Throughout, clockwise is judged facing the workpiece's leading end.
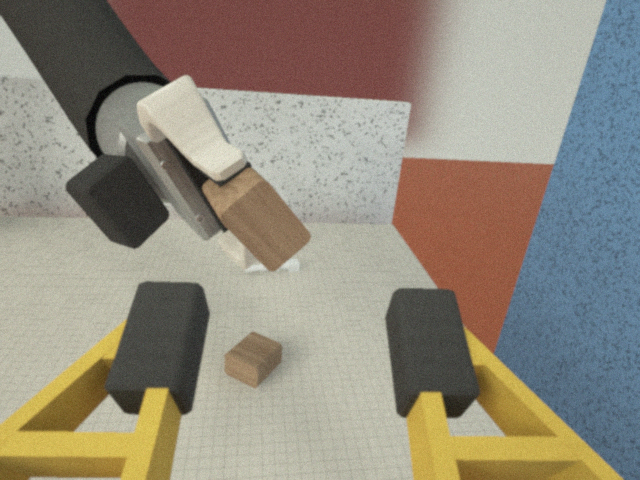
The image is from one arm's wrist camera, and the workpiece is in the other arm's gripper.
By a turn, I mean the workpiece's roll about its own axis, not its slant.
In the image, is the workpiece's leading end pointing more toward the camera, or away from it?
toward

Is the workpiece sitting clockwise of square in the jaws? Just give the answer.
no

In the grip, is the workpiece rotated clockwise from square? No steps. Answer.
no
